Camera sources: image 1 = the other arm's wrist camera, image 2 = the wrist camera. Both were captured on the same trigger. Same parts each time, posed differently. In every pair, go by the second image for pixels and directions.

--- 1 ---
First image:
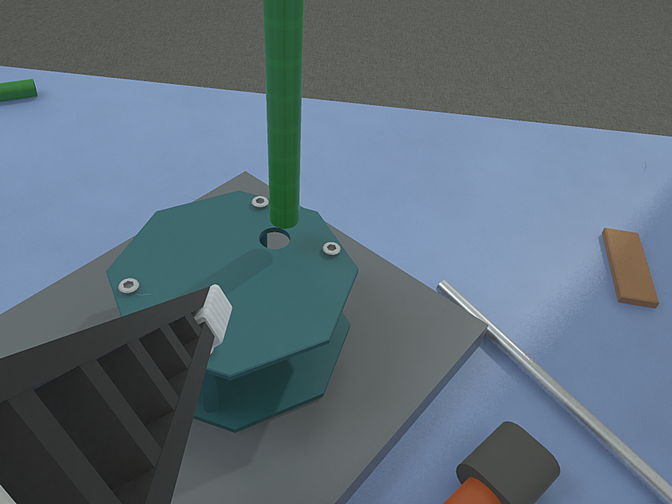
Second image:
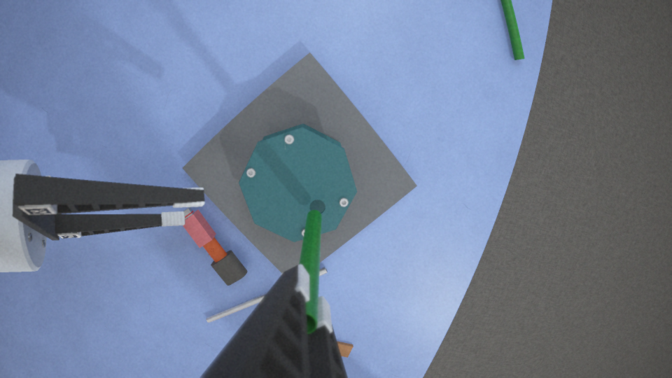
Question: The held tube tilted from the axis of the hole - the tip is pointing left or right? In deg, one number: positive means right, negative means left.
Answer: 3
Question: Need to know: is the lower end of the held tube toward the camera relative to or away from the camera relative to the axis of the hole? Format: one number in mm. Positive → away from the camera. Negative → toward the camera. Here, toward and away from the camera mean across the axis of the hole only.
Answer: 3

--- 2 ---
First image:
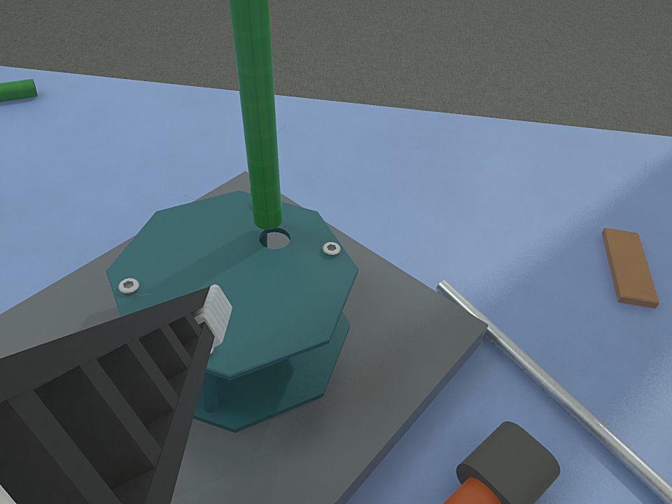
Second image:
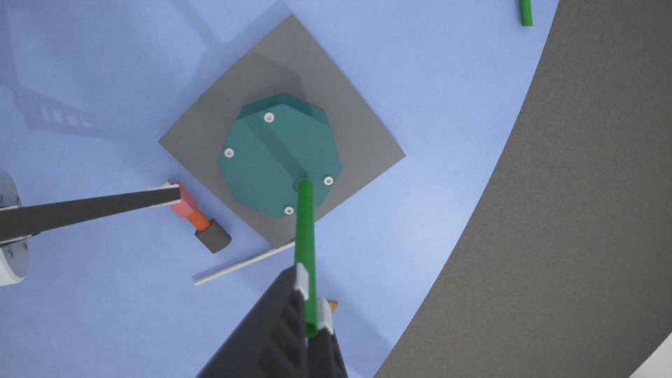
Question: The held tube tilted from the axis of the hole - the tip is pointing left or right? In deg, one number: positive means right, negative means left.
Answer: 2
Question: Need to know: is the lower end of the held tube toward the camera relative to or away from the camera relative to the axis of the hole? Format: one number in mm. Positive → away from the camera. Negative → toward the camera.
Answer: -2

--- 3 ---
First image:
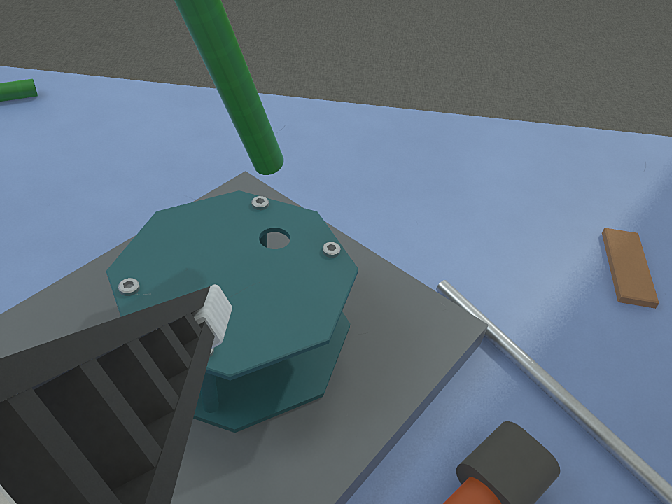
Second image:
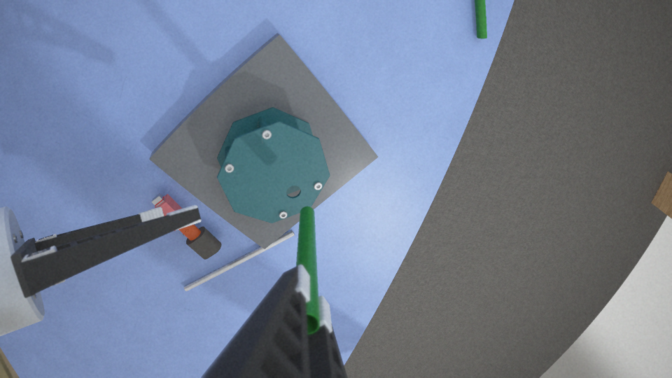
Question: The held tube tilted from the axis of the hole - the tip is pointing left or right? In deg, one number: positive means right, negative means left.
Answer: 8
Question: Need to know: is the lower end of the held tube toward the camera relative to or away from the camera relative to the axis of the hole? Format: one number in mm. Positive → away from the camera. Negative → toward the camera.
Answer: 0

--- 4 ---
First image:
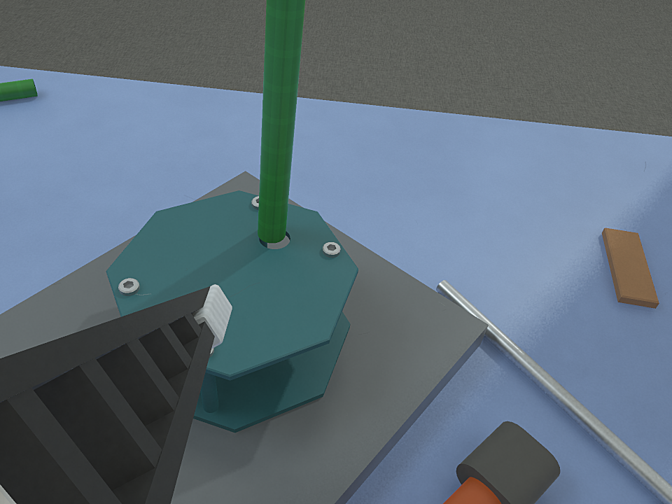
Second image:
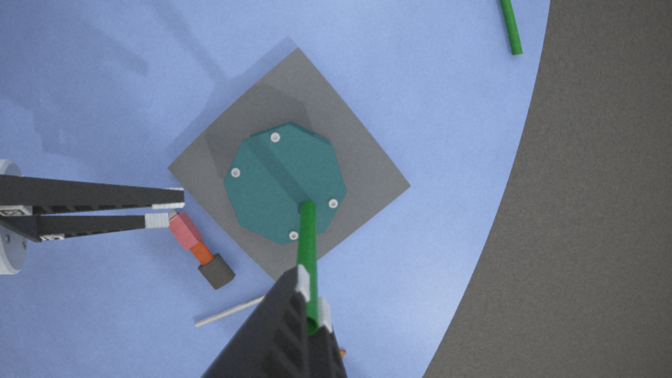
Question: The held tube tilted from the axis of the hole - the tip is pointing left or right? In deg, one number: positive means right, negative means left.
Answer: 1
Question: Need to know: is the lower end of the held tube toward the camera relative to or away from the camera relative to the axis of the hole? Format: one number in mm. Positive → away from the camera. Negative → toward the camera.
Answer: -1

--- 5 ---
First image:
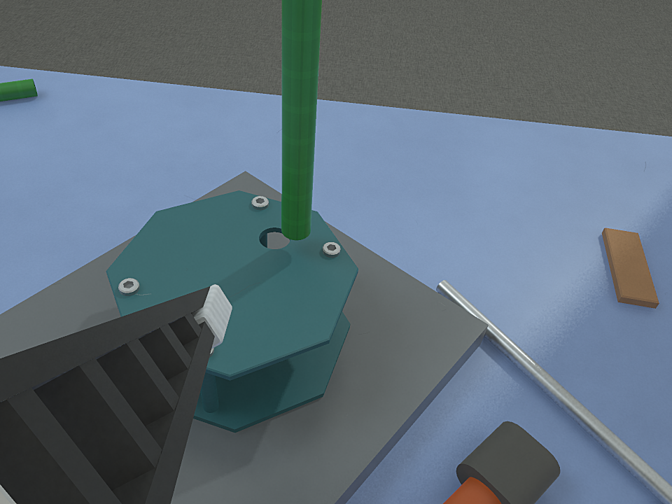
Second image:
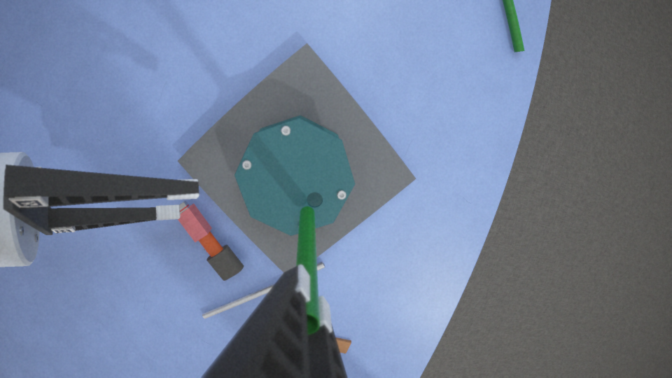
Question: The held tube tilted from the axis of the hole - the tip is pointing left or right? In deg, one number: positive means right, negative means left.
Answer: 0
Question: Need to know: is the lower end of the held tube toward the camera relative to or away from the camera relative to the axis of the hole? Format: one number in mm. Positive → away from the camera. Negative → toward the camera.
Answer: 6

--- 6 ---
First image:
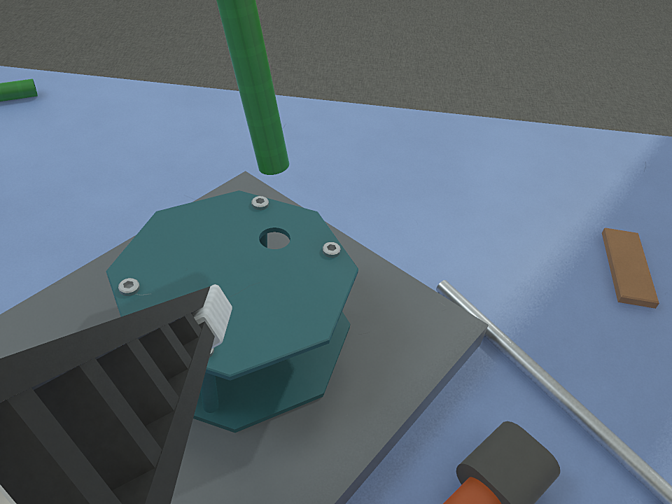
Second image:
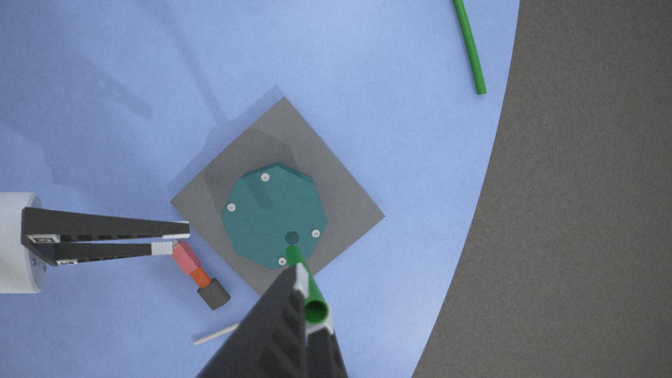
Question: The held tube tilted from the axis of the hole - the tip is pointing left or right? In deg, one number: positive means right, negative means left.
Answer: -4
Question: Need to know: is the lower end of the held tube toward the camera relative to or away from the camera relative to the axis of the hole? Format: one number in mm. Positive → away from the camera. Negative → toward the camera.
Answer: 0
